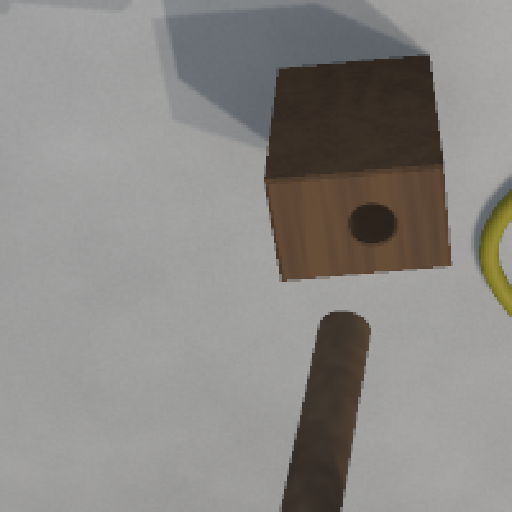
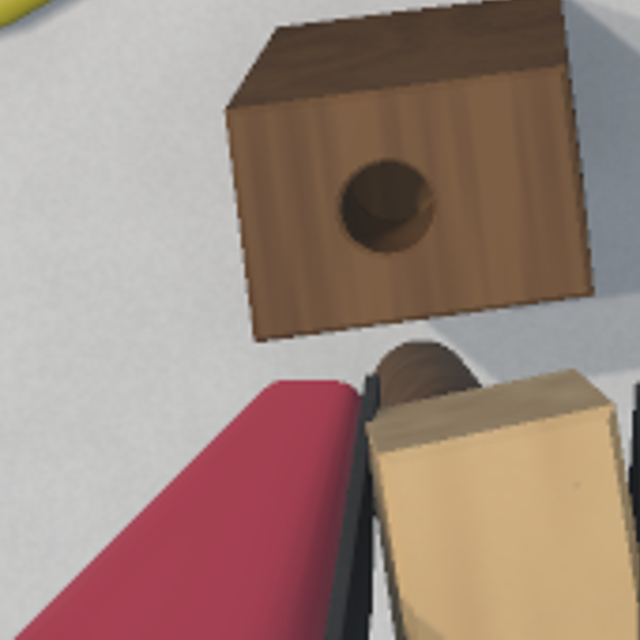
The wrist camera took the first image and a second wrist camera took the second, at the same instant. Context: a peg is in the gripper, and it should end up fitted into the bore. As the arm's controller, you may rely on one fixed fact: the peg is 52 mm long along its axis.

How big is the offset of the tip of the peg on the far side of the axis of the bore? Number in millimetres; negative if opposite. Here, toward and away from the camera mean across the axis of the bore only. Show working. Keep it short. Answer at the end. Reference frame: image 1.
Image 1: leading end at (345, 326), bore at (372, 225)
Image 2: leading end at (419, 390), bore at (387, 208)
Let g be the gap along the axis, d the offset away from image 1's camera, and s the offset to the right in image 1
s ≈ -3.8 mm
In image 1 it looks 12.9 mm out along the axis: 0.54 g + 0.84 d + 0.02 s = 12.9
In image 2 it looks 11.0 mm out along the axis: 0.24 g - 0.94 d + 0.25 s = 11.0
Solving: g = 31.4 mm, d = -4.7 mm
Answer: -4.7
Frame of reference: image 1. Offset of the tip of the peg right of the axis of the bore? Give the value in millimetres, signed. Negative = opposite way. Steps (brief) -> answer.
Leading end at (345, 326), bore at (372, 225)
Gap along the axis ≈ 31.2 mm
Pushed straight in, it lands at (346, 199)
Its miss has a component of 25.0 px left
Scale that way ≈ 6.57 px/mm
Offset = 25.0 / 6.57 = 3.8 mm
Answer: -3.8
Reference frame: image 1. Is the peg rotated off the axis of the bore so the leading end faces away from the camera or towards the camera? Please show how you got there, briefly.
Leading end at (345, 326)
20 mm back along its center line: (321, 453)
If it were straight, that would be at (344, 434)
The difference has a component of 21.9 px away from the camera
At about 6.47 px/mm, that's 21.9 / 6.47 = 3.4 mm
Its tail end leans asin(3.4 / 20) = 10° that way, so its leading end points towards the camera
Answer: Towards
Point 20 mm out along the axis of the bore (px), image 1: (373, 303)
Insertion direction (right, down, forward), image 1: [-0.04, -0.53, 0.85]
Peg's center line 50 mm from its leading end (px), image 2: (511, 542)
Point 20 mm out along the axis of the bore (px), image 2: (370, 277)
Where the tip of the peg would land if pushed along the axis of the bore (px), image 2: (437, 265)
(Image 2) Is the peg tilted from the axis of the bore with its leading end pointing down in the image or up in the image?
Down
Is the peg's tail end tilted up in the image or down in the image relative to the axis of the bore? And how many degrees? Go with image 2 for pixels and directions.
Up, 10 degrees
